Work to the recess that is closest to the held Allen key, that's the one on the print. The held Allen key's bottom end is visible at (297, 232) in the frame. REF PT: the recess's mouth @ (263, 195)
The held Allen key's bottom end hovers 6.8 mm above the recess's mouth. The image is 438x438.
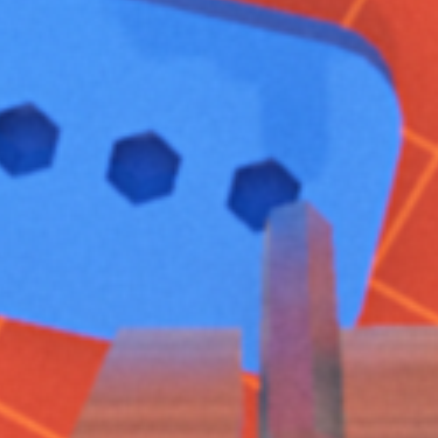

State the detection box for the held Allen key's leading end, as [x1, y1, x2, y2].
[263, 198, 330, 266]

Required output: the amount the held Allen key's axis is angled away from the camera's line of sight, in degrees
19 degrees

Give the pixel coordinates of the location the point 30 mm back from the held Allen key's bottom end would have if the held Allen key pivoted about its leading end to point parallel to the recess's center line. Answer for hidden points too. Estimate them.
(299, 411)

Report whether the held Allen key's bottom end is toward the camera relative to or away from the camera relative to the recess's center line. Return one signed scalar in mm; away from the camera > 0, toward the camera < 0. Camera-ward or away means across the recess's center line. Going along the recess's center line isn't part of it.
0.4

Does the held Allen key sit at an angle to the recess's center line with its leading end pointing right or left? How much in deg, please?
0 degrees
